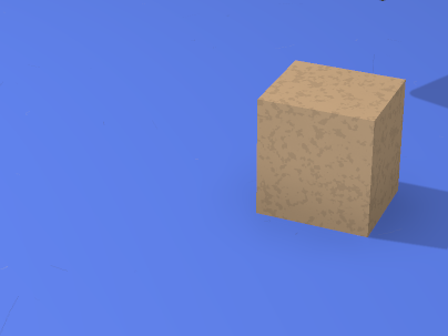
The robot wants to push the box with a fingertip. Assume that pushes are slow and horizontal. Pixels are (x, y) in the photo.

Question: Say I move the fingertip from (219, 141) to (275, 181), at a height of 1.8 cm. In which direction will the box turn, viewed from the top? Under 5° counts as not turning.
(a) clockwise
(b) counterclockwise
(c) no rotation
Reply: b
